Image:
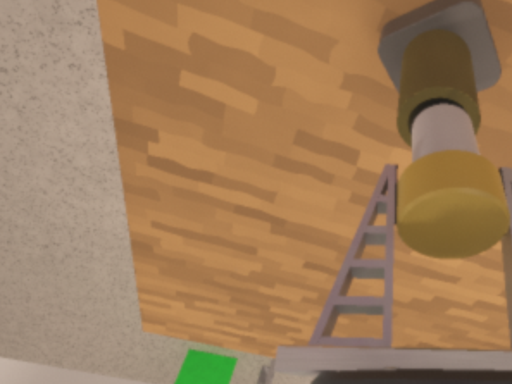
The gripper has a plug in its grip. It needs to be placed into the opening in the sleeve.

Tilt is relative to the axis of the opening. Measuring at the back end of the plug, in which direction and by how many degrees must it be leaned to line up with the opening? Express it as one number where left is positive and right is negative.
+3°
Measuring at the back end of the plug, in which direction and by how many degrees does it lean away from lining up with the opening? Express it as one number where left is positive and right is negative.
-3°
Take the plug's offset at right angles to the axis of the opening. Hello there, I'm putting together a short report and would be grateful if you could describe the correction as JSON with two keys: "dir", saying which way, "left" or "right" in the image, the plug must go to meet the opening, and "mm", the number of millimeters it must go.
{"dir": "left", "mm": 1.3}
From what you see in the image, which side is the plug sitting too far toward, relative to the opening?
The right
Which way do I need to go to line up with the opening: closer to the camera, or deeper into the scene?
Deeper into the scene.
